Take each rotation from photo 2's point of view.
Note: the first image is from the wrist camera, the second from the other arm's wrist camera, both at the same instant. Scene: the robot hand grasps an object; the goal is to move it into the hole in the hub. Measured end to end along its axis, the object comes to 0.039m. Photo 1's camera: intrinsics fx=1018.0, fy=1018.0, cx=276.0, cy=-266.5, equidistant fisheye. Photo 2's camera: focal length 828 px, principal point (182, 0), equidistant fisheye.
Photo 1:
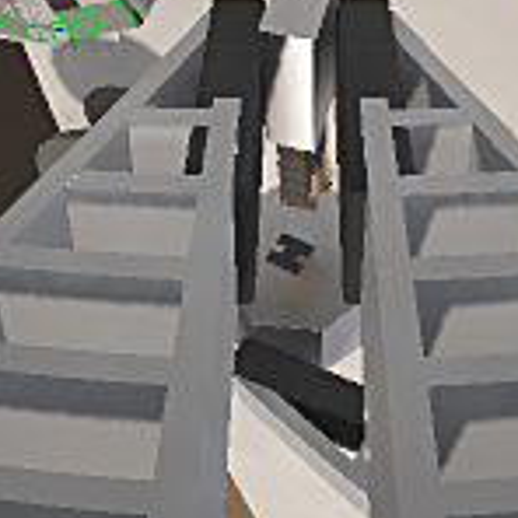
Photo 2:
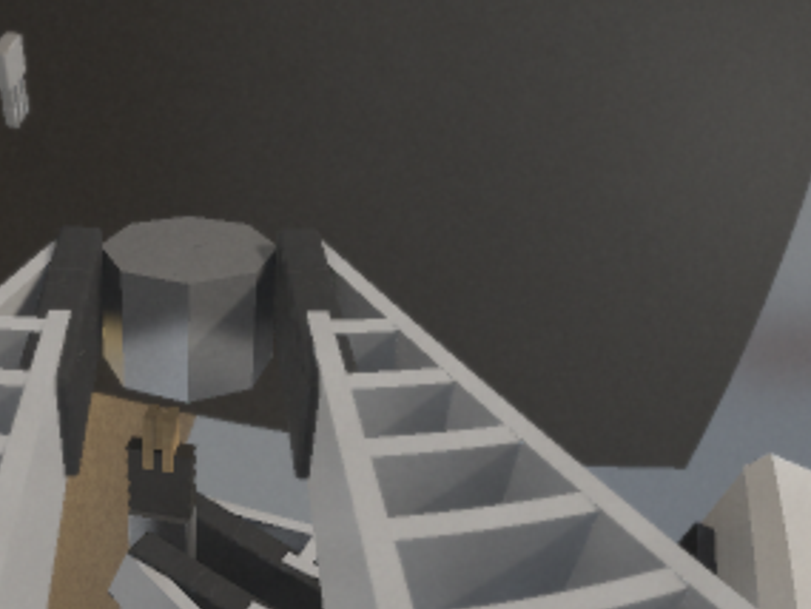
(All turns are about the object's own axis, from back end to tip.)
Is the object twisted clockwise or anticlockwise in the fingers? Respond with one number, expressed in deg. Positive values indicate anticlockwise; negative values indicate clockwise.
16

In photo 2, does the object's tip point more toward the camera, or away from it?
Toward

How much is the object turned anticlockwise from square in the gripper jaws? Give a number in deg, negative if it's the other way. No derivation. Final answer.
16
